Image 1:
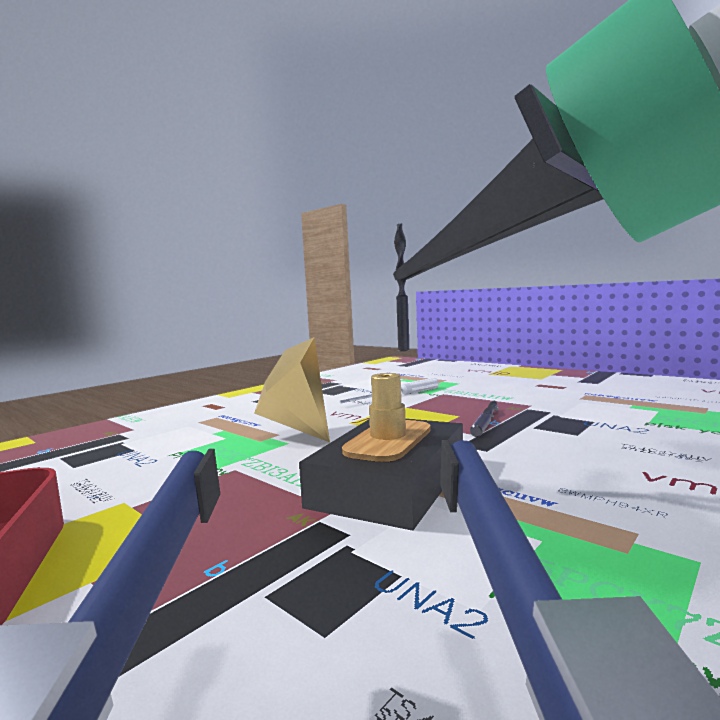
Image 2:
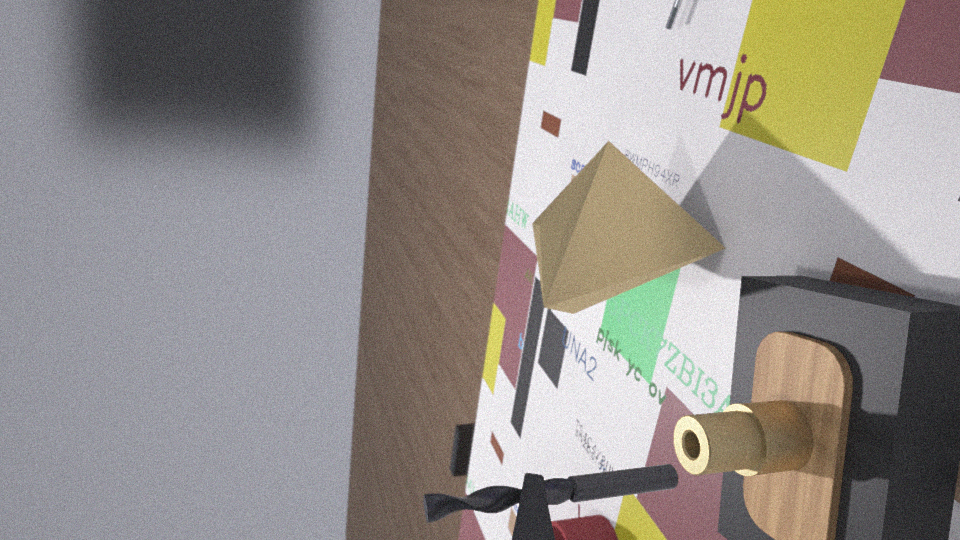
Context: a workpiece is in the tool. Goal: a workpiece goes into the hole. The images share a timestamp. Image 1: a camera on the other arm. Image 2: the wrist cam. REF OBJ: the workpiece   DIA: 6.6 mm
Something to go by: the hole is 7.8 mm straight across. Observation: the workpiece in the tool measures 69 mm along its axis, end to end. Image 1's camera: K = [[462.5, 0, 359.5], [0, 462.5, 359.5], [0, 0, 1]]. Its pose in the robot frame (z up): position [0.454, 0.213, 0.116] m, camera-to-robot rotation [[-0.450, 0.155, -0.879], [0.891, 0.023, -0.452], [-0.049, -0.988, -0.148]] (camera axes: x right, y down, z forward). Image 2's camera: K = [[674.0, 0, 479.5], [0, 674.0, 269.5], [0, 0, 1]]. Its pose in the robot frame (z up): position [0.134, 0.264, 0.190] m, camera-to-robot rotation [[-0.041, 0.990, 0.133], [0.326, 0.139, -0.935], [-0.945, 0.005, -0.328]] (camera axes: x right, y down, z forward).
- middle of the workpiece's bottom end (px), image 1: (403, 350)
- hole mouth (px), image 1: (385, 375)
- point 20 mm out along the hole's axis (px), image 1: (384, 341)
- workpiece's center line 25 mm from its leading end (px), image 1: (402, 306)
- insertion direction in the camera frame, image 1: [0.05, 0.99, 0.15]
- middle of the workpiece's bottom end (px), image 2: (672, 476)
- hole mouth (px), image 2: (690, 445)
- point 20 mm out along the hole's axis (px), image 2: (632, 451)
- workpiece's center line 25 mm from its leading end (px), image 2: (591, 486)
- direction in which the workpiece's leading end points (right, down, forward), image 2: [0.94, -0.01, 0.33]
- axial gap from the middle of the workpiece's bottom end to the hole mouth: 15.1 mm
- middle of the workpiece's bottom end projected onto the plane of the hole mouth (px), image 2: (718, 470)
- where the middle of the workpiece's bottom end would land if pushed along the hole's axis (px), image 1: (404, 376)
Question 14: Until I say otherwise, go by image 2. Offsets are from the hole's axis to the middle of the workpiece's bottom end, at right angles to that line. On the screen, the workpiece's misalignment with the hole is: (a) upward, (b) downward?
(b) downward
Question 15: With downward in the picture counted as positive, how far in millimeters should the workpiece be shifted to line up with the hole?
-7.8 mm
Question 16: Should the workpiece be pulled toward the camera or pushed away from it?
pushed
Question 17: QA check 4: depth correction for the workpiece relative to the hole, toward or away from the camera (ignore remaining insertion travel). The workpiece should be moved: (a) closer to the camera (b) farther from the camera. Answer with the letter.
b
